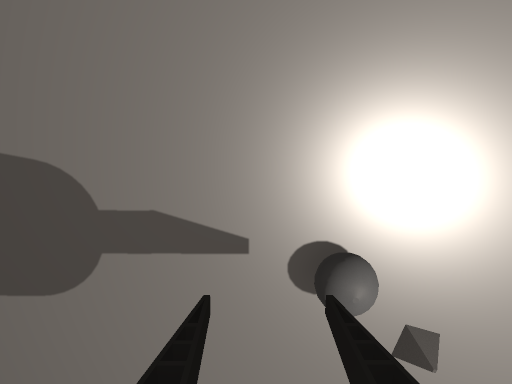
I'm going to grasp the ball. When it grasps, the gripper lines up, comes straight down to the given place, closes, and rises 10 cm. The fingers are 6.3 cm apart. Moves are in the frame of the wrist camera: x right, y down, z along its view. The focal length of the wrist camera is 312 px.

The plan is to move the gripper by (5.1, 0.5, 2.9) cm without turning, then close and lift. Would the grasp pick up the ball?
No.

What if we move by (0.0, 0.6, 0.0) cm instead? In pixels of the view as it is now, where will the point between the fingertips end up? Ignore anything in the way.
(267, 314)

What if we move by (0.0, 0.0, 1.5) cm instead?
(267, 294)

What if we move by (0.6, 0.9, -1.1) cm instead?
(279, 329)

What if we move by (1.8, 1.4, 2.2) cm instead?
(296, 314)

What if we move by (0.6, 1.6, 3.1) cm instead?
(274, 312)

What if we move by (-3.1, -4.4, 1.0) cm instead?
(213, 222)

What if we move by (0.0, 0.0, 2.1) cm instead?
(266, 291)

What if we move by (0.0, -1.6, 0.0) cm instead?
(268, 275)
